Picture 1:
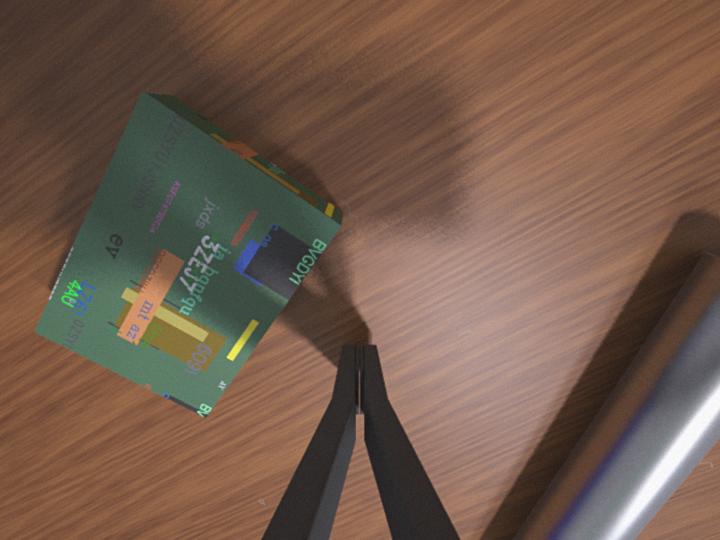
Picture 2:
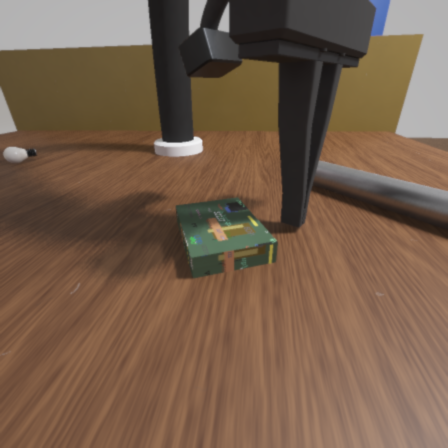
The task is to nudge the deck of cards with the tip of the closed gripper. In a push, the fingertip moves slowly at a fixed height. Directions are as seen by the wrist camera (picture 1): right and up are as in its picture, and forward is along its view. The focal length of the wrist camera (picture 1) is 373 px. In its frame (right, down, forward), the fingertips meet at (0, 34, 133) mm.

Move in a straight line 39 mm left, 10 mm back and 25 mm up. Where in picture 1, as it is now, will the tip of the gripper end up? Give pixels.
(242, 296)

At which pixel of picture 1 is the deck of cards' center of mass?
(191, 271)

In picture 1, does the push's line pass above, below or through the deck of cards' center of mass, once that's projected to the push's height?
Through it

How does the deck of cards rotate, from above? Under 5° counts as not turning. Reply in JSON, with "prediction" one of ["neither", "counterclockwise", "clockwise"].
{"prediction": "neither"}
